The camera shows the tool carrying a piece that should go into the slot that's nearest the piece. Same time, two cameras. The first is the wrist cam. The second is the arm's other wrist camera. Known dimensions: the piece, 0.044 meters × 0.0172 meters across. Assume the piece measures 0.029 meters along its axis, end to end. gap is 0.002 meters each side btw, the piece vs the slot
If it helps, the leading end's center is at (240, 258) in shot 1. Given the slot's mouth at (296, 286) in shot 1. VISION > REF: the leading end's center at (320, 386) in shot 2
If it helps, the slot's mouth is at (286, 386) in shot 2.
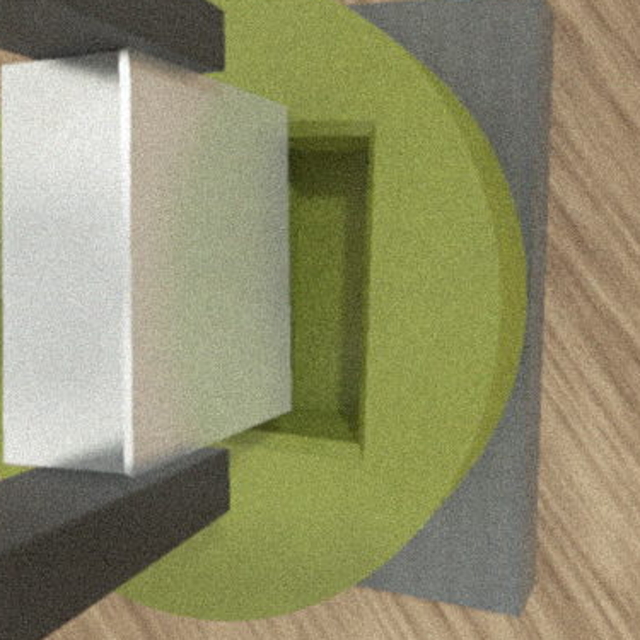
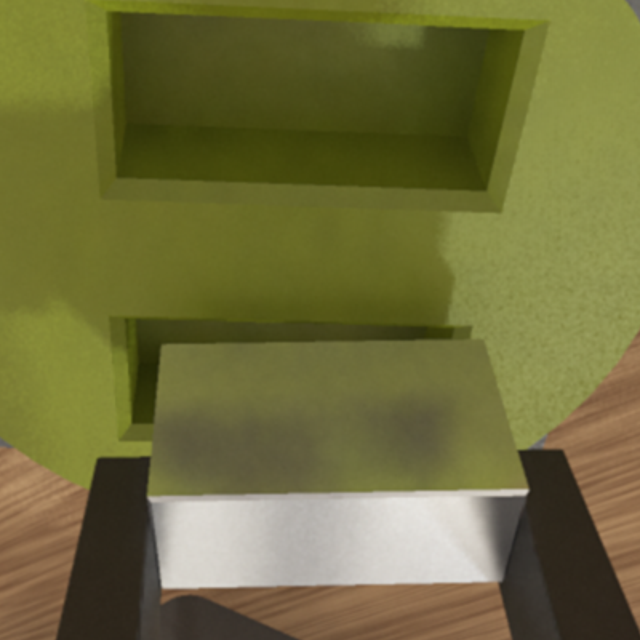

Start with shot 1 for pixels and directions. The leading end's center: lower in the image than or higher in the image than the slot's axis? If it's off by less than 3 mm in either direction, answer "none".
higher
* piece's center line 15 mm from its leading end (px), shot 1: (162, 260)
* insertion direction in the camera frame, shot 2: [-0.03, -0.68, 0.73]
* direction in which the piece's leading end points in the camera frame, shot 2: [-0.02, -0.68, 0.74]
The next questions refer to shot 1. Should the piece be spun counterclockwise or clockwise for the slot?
Clockwise
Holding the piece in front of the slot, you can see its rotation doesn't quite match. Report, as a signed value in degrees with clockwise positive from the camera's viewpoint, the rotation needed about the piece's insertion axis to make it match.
+3 degrees
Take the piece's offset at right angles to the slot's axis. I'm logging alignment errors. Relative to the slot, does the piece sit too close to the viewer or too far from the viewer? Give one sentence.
It sits too far from the viewer.
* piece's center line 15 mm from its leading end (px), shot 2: (328, 462)
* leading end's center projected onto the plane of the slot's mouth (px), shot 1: (266, 258)
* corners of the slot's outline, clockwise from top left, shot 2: (123, 327), (456, 336), (432, 438), (130, 432)
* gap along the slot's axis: 6.2 mm
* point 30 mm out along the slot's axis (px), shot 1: (142, 301)
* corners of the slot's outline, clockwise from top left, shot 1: (243, 134), (363, 133), (352, 447), (232, 432)
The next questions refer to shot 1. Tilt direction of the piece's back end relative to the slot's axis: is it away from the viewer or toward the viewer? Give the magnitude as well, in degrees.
1° away
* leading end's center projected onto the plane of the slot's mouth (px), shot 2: (318, 358)
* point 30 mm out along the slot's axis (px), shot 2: (295, 542)
